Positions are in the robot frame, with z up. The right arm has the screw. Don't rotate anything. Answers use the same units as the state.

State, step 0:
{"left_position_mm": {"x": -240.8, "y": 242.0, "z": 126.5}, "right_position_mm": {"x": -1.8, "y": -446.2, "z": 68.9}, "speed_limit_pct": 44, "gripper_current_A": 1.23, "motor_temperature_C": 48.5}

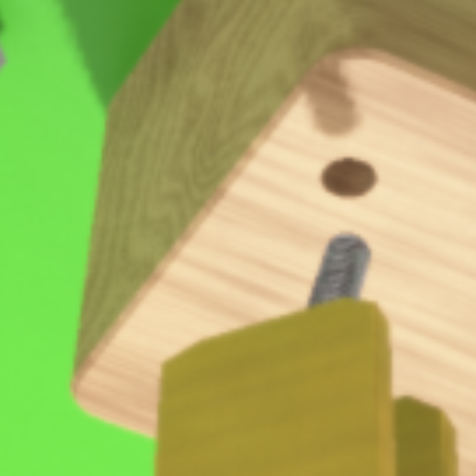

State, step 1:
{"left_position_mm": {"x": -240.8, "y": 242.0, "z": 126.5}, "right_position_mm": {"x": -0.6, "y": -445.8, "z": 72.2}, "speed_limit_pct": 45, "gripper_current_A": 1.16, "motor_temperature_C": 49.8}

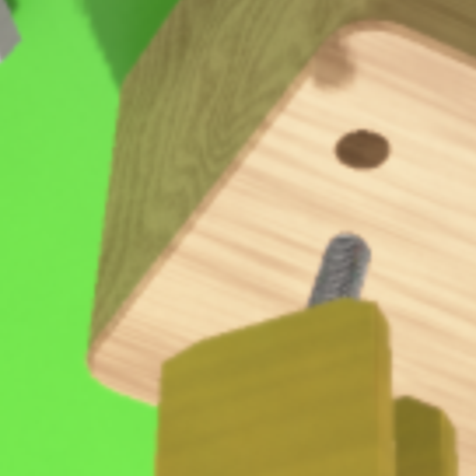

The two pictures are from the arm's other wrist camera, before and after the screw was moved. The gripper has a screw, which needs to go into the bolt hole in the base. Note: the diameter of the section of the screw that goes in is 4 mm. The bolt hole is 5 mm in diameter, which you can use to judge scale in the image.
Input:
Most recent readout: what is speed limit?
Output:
45%
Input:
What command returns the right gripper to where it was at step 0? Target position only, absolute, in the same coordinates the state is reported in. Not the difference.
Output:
{"x": -1.8, "y": -446.2, "z": 68.9}
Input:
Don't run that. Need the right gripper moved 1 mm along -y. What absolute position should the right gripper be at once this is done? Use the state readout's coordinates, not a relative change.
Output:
{"x": -0.6, "y": -446.8, "z": 72.2}
